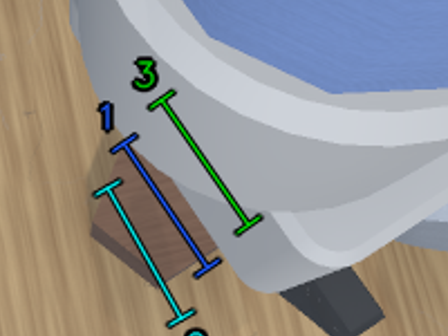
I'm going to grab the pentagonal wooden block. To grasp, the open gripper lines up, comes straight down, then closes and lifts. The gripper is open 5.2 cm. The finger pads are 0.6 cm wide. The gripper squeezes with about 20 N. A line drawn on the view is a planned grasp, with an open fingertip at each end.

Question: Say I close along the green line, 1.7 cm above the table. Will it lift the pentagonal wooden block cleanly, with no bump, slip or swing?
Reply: No
